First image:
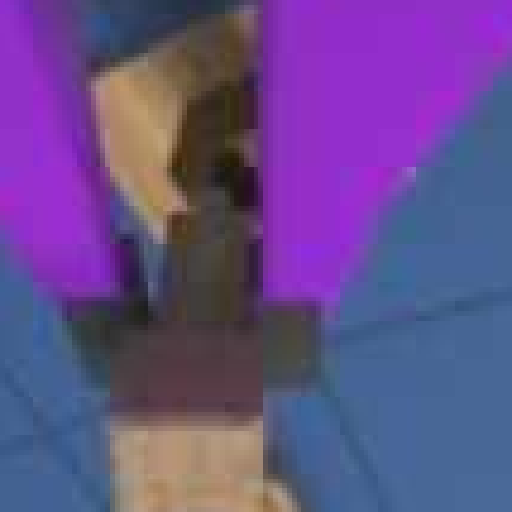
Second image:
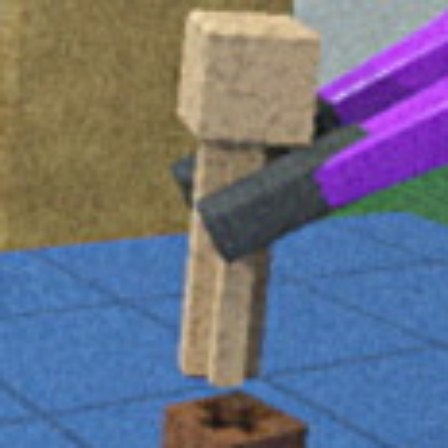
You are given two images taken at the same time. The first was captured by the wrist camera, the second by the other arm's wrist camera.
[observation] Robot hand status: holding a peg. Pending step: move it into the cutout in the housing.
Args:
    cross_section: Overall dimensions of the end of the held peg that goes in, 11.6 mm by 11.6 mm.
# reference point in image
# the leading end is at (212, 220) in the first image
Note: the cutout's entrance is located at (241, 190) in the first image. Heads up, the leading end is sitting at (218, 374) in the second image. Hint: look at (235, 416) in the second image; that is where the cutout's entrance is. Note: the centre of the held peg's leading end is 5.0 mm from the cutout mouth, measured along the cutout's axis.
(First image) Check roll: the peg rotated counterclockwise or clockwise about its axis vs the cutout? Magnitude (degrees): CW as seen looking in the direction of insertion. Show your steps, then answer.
Across its leading end, its midline runs from (176, 220) to (249, 221)
Matched to the cutout, that would run from (181, 234) to (244, 206)
So it's rolled about 28° clockwise
Answer: clockwise, 28°

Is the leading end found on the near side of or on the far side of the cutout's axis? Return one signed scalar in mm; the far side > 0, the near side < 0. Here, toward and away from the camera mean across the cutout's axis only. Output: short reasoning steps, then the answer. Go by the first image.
The first image: leading end at (212, 220), cutout at (241, 190)
The second image: leading end at (218, 374), cutout at (235, 416)
Let g be the gap along the axis, d the offset away from the first image's camera, and s the offset to the right in the first image
s ≈ -3.1 mm
In the first image it looks 4.9 mm out along the axis: 0.5 g + 0.87 d + 0.01 s = 4.9
In the second image it looks 5.7 mm out along the axis: 0.93 g - 0.04 d - 0.37 s = 5.7
Solving: g = 5.0 mm, d = 2.8 mm
Answer: 2.8

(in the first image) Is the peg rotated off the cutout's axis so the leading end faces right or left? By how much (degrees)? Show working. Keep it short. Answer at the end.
Leading end at (212, 220)
50 mm back along its center line: (188, 451)
If it were straight, that would be at (170, 452)
The difference has a component of 18.2 px right
At about 9.14 px/mm, that's 18.2 / 9.14 = 2.0 mm
Its back end leans asin(2.0 / 50) = 2° that way, so its leading end points left
Answer: left, 2°
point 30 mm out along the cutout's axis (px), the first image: (222, 308)
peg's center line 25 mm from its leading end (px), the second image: (233, 215)
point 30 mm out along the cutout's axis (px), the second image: (251, 220)
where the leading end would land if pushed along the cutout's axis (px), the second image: (215, 406)
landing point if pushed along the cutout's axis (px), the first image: (216, 203)
